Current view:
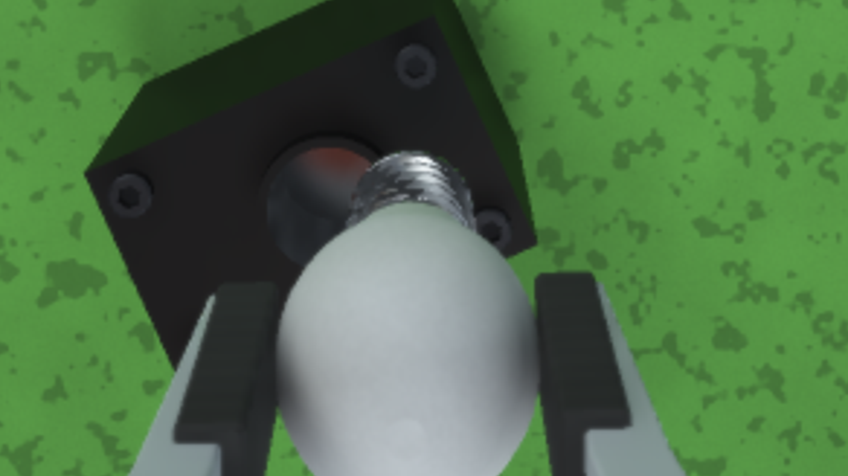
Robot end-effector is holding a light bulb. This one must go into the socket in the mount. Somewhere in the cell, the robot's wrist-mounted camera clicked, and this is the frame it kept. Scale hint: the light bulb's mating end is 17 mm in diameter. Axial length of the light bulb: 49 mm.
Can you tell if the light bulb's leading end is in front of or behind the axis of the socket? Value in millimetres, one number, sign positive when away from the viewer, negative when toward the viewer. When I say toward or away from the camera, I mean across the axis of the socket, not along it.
-8.4
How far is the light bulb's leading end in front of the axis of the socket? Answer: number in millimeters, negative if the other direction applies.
8.4
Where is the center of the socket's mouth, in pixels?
(328, 209)
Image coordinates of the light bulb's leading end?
(411, 209)
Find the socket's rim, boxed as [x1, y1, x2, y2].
[266, 147, 391, 271]
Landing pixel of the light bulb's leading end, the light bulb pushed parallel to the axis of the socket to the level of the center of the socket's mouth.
(412, 160)
